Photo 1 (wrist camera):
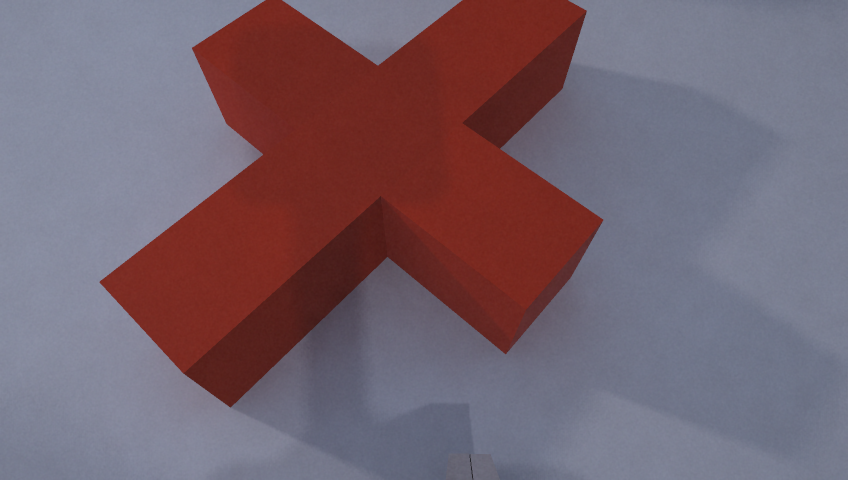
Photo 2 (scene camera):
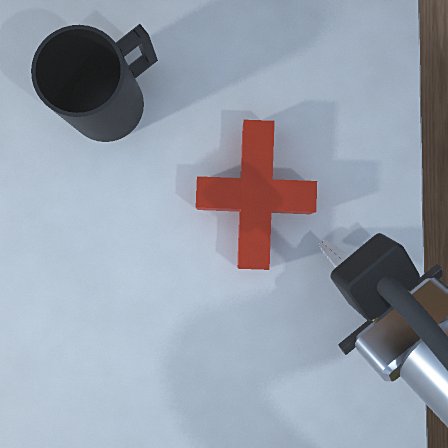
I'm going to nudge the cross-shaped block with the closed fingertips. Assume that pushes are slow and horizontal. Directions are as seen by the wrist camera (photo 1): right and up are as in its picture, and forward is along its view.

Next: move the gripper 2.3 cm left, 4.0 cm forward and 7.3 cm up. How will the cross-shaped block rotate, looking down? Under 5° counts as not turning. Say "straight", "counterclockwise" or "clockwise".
straight

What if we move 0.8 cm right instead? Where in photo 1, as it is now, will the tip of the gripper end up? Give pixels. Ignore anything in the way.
(505, 465)
